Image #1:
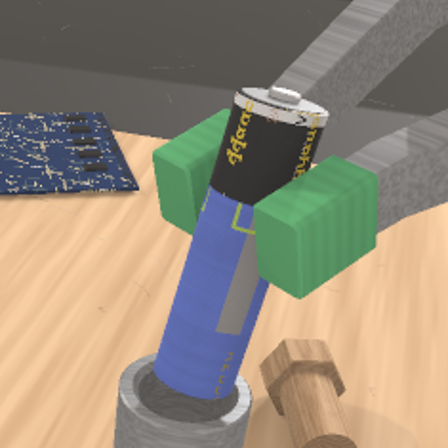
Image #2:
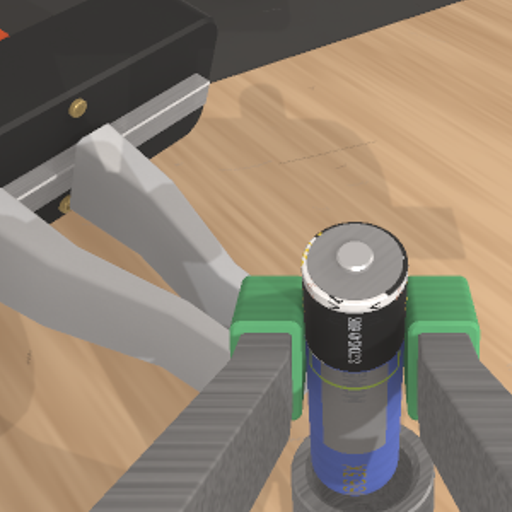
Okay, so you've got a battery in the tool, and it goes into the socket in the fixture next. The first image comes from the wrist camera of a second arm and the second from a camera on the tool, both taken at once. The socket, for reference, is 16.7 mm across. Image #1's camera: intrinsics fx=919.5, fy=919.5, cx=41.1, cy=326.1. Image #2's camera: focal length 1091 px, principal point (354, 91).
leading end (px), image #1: (192, 379)
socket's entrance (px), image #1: (185, 388)
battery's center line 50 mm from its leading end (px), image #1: (283, 99)
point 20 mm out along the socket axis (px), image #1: (198, 293)
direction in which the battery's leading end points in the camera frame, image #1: [-0.21, 0.88, 0.43]
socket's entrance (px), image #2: (362, 467)
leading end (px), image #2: (354, 455)
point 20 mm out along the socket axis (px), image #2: (361, 375)
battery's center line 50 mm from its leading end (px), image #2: (354, 260)
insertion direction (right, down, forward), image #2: [0.02, 0.88, 0.48]
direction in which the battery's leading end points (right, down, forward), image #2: [0.00, 0.74, 0.67]
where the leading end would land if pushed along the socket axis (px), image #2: (355, 467)
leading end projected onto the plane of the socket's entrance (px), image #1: (190, 391)

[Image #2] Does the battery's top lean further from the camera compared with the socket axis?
no

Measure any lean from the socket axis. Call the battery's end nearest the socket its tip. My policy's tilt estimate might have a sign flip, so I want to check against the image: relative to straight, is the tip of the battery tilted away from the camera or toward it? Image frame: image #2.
The tip is tilted away from the camera.
